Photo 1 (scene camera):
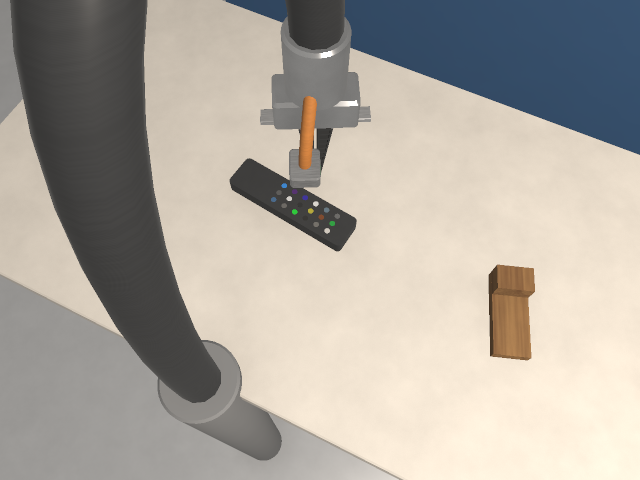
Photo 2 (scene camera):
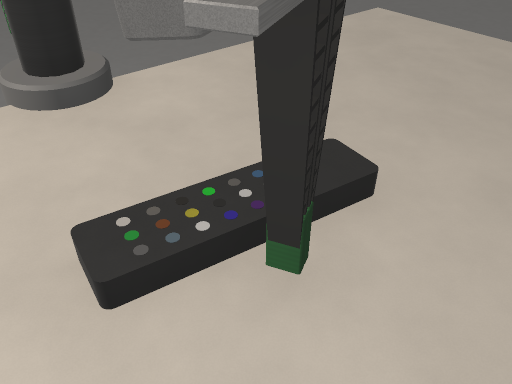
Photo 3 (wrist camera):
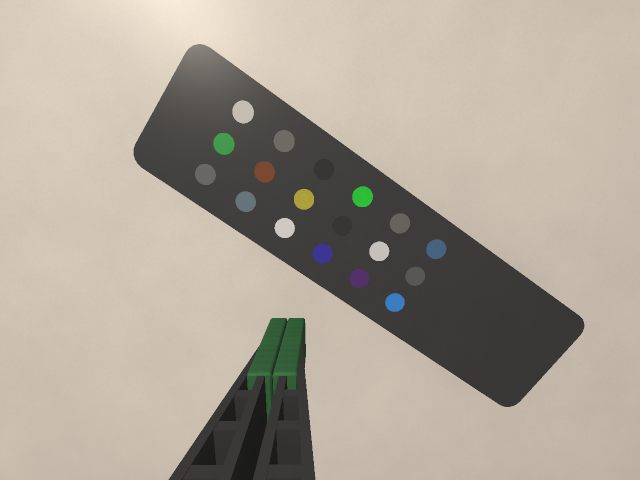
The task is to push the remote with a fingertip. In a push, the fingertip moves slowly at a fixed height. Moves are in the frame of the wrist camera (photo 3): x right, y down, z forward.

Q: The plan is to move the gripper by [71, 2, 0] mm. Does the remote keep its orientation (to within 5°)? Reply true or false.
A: false

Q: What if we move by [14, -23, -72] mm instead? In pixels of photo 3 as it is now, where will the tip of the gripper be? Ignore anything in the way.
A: [331, 375]

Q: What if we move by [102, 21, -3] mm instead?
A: [551, 393]
